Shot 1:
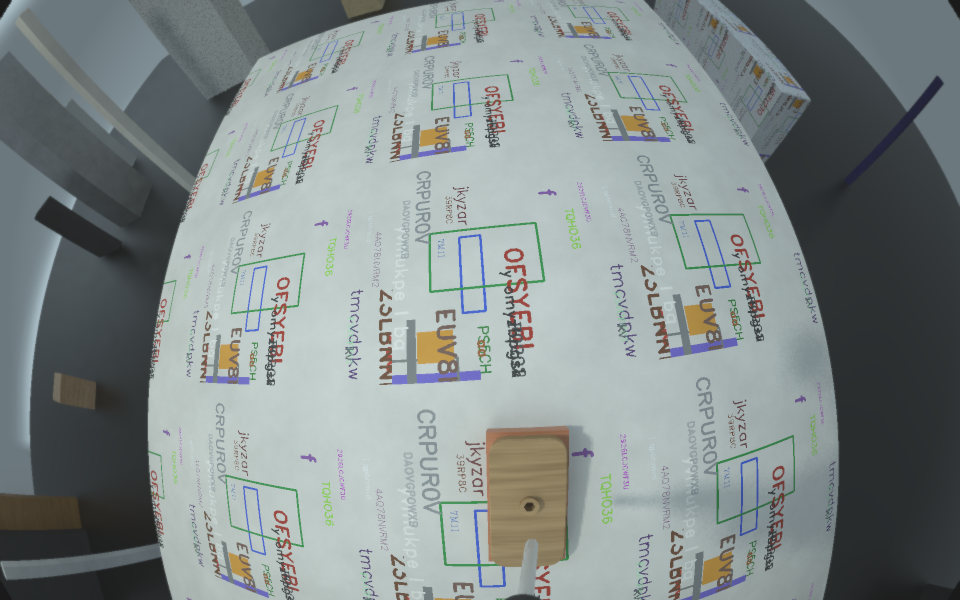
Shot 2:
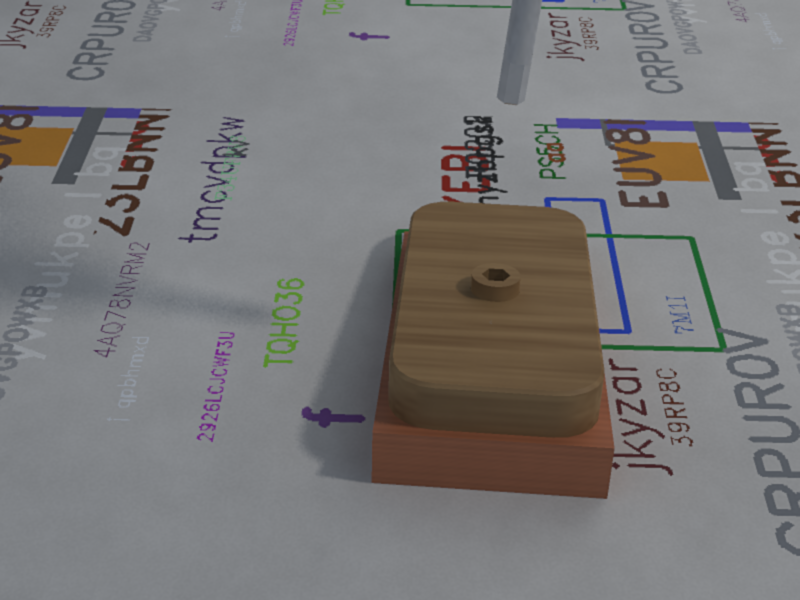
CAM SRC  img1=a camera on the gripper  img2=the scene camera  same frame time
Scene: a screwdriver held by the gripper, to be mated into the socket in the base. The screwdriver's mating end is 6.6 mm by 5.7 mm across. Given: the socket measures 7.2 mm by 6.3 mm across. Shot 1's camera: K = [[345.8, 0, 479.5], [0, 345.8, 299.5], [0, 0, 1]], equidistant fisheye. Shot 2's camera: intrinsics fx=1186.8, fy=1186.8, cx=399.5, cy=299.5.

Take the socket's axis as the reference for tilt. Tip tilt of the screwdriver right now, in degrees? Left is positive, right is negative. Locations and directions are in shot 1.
-5°
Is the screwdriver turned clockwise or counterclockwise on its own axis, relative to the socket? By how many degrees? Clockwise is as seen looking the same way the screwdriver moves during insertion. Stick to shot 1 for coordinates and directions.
0°
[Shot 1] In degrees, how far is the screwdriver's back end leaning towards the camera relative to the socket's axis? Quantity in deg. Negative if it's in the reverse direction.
1
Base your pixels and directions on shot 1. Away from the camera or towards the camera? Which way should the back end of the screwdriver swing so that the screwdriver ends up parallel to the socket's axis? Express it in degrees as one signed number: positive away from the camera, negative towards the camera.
1
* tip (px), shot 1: (531, 543)
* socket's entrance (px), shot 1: (529, 507)
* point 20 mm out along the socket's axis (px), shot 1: (530, 520)
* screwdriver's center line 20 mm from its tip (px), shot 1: (529, 563)
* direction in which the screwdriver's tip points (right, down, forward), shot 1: [0.18, 0.18, 0.97]
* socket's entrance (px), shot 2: (496, 274)
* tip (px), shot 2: (510, 100)
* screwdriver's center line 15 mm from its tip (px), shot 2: (520, 38)
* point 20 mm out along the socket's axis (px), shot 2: (501, 202)
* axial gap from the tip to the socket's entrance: 45.9 mm
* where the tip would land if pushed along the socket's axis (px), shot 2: (497, 273)
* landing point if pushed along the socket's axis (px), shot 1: (529, 508)
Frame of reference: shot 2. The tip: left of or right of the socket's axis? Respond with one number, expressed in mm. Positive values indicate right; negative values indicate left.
0.3
